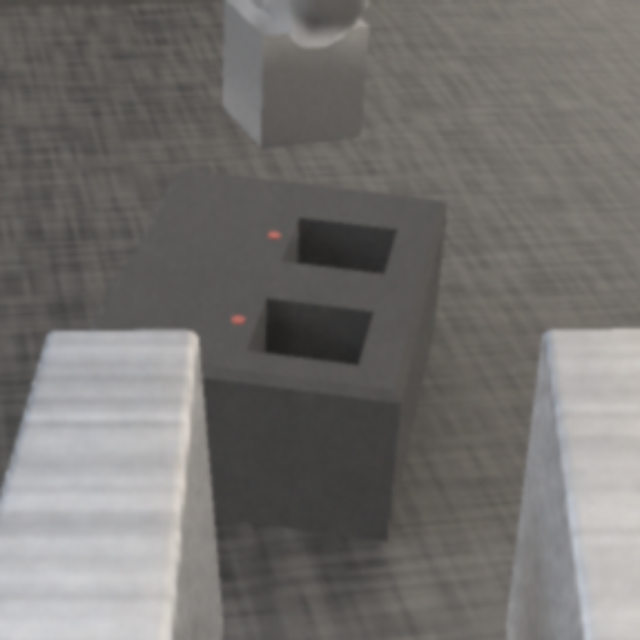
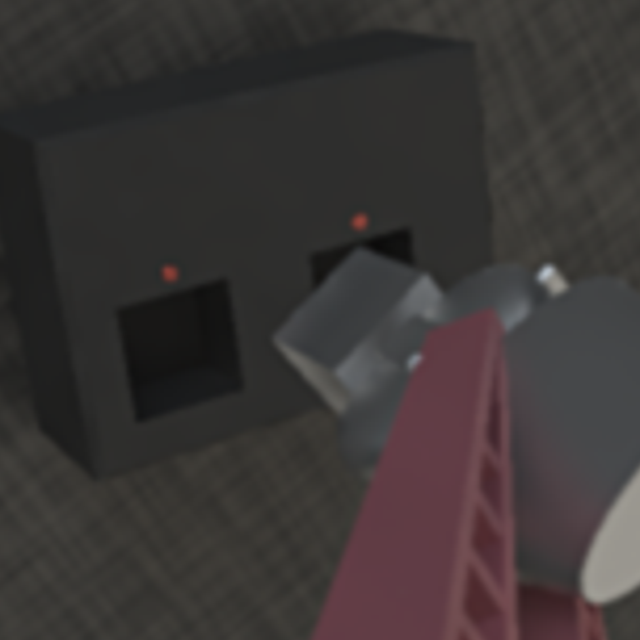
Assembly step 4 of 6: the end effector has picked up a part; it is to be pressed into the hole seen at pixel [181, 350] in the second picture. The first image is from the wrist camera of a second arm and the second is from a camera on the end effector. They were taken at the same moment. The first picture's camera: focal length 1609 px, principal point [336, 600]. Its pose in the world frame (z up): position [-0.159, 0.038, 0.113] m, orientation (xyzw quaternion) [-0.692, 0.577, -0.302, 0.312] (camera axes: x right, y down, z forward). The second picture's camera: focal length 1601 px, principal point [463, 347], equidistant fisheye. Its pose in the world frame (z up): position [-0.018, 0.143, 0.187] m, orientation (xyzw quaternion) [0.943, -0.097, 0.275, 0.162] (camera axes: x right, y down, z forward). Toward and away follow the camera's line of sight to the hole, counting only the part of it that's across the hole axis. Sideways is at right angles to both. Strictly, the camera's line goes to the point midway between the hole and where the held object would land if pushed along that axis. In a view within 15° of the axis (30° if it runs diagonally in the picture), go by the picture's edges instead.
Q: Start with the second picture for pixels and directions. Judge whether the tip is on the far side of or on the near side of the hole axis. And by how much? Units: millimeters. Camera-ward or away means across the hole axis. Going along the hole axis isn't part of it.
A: Far side, 4.6 mm
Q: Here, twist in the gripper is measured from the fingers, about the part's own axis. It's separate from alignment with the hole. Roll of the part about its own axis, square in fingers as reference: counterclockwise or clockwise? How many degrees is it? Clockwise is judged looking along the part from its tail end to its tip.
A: Counterclockwise, 8°
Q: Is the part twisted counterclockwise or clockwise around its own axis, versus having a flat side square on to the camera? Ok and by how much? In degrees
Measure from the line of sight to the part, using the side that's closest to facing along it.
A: Clockwise, 20°
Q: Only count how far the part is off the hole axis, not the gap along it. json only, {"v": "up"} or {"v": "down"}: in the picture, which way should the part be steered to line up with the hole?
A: {"v": "down"}
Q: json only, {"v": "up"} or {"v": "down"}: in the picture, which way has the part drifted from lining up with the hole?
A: {"v": "up"}
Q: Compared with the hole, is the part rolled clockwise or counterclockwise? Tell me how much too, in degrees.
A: Counterclockwise, 32°
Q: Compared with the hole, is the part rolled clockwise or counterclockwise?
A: Counterclockwise
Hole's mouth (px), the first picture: [311, 330]
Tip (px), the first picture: [291, 123]
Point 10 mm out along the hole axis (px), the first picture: [314, 271]
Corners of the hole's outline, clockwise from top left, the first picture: [266, 297], [373, 311], [358, 365], [245, 350]
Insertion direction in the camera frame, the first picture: [-0.06, 0.78, 0.62]
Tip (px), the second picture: [347, 332]
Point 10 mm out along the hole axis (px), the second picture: [211, 369]
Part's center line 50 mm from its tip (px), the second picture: [593, 452]
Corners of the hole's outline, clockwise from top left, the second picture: [115, 308], [227, 276], [245, 389], [136, 424]
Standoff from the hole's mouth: 27.5 mm
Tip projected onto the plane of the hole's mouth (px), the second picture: [251, 285]
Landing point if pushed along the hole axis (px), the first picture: [284, 289]
